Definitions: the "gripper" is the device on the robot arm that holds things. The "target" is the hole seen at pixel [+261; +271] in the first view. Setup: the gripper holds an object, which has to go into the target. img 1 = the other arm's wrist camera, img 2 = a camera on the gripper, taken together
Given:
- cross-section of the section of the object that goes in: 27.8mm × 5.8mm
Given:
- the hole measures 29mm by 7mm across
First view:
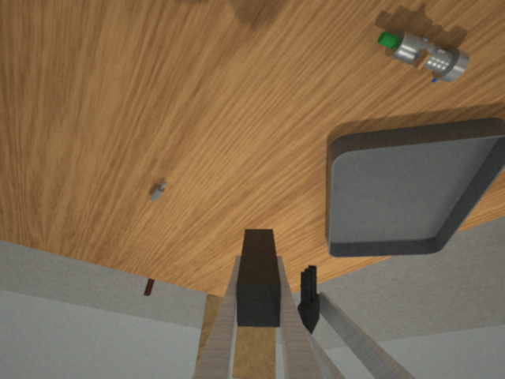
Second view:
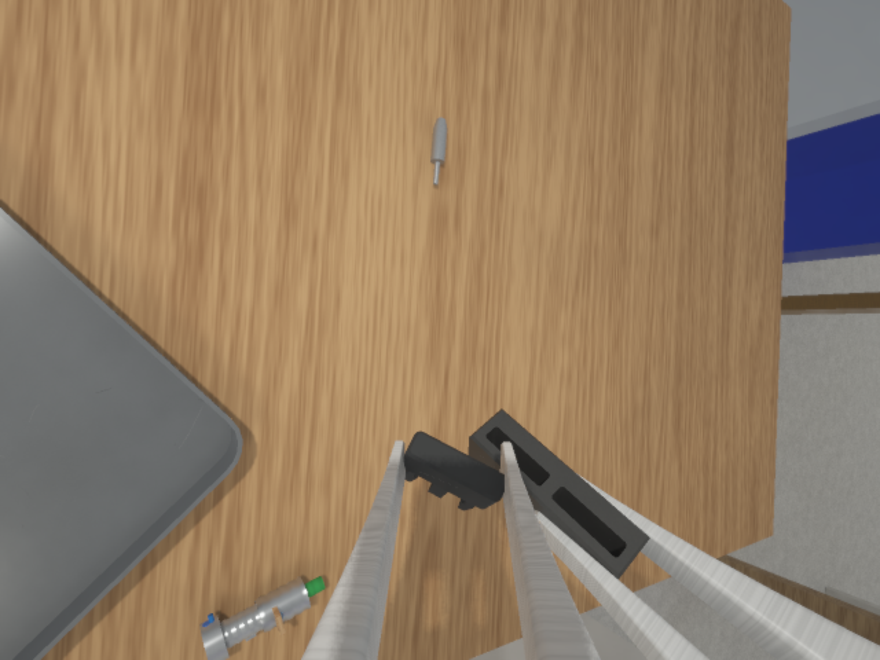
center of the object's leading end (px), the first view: [309, 268]
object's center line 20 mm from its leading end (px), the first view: [309, 298]
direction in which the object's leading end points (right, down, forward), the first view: [0.02, -1.00, 0.07]
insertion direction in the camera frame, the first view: [0.00, -0.98, -0.20]
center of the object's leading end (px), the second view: [437, 487]
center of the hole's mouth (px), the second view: [516, 455]
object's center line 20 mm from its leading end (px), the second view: [446, 477]
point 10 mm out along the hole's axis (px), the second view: [519, 443]
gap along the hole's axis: 3.4 mm
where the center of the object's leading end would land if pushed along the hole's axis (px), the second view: [437, 491]
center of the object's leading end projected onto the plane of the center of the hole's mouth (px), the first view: [309, 264]
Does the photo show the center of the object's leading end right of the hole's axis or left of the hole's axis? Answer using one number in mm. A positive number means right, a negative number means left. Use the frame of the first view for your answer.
31.6
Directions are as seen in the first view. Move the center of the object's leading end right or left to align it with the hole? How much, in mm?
31.6 mm left
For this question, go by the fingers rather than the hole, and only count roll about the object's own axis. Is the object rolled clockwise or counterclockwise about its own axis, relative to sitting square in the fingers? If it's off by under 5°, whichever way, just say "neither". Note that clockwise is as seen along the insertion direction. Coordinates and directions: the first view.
clockwise
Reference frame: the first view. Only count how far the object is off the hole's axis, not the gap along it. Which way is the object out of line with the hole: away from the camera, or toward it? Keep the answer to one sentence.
It is out of line away from the camera.
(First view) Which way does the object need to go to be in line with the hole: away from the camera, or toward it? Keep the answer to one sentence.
It needs to go toward the camera.
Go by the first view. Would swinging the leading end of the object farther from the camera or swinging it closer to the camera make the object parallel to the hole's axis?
closer
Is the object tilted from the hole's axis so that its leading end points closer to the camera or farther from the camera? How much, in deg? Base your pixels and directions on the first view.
15° farther
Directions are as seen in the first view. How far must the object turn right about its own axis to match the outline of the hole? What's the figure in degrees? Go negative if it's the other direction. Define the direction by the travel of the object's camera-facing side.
23
